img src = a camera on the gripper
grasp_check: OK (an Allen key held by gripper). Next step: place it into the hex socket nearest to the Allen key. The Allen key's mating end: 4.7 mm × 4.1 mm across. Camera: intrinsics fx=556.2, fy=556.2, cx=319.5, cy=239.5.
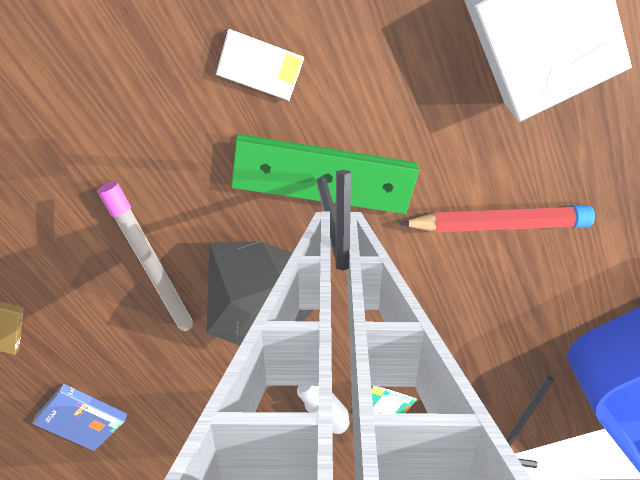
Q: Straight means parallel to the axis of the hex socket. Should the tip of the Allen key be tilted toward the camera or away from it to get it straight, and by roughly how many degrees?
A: Toward the camera, 10.2°

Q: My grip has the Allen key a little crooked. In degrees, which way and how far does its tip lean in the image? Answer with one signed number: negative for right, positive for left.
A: 4.4°

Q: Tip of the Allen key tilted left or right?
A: Left

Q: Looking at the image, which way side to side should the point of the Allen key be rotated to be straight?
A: Right

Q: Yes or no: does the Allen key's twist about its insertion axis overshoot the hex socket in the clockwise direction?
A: No

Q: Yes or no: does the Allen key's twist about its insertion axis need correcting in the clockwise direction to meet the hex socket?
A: Yes

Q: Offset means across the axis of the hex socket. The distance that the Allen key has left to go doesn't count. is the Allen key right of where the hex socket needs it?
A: no

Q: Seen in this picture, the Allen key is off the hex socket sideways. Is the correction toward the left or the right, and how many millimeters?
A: Toward the right, 3 mm

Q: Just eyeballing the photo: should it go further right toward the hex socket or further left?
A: It should go further right.
